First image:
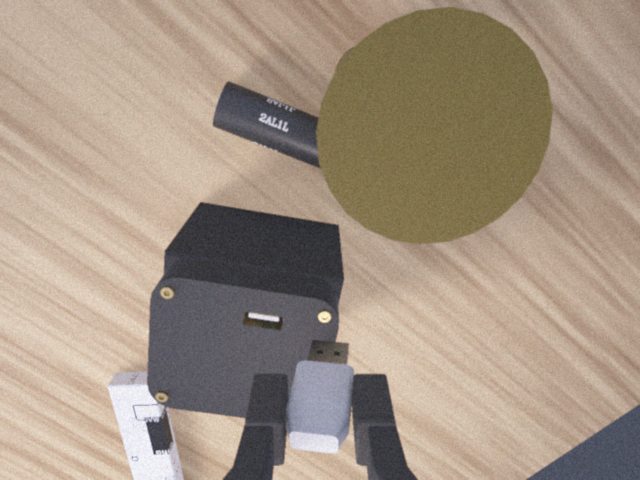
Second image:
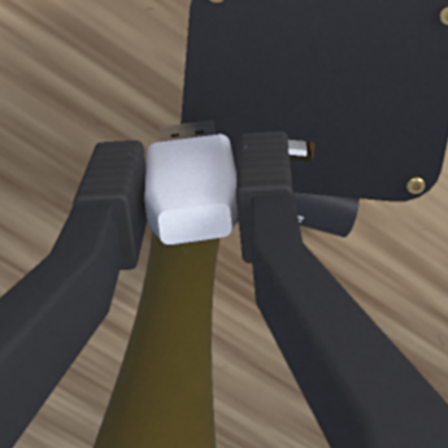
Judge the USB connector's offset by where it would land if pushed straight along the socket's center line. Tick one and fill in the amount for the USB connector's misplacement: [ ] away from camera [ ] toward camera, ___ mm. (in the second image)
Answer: Toward camera, 5.0 mm
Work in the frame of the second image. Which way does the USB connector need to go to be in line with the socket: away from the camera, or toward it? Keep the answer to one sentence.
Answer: It needs to go away from the camera.
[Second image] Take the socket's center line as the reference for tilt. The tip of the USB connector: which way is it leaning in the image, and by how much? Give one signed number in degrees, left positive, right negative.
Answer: 7°
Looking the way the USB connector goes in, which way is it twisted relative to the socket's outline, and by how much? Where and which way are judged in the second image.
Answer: Counterclockwise, 10°
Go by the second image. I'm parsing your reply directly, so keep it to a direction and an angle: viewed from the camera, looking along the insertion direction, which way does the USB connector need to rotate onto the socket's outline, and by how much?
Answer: clockwise 10°
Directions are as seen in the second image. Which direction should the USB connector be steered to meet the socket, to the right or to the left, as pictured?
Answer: It should be steered to the right.
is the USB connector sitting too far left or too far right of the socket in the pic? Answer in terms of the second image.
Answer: too far left
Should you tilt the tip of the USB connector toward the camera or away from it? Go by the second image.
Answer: toward
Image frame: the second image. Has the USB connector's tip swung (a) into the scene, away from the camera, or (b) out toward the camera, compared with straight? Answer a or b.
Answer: a
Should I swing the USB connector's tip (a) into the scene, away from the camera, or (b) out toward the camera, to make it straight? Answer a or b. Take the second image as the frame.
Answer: b
